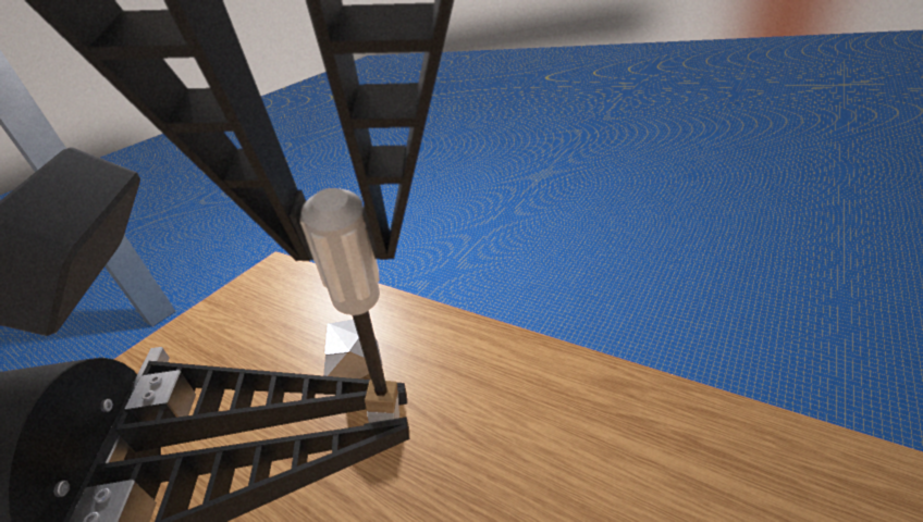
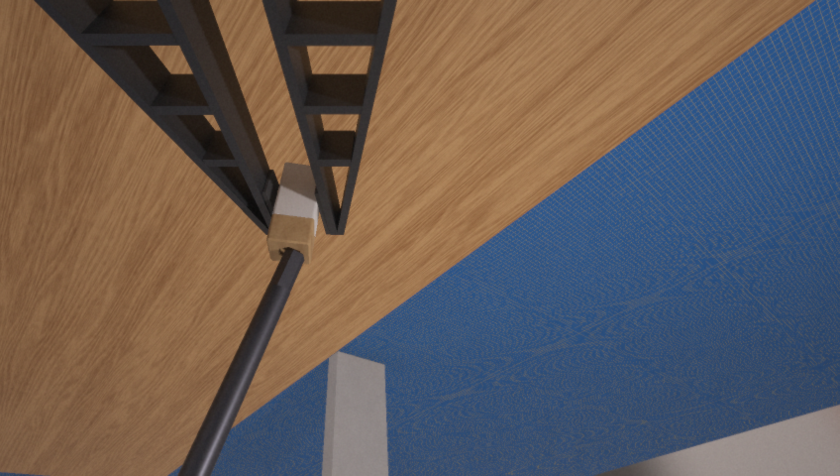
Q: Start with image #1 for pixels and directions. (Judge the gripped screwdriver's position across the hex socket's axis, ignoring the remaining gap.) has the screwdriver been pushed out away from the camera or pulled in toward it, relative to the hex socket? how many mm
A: pushed out away from the camera, 1.7 mm
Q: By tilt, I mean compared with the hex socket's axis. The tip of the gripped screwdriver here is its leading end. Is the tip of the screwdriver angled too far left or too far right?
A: Too far right
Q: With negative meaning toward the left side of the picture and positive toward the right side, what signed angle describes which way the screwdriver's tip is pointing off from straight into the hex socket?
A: +3°
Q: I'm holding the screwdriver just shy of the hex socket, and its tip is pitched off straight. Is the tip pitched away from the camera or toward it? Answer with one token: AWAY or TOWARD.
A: AWAY
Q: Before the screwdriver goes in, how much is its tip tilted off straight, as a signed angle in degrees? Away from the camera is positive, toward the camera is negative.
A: +12°
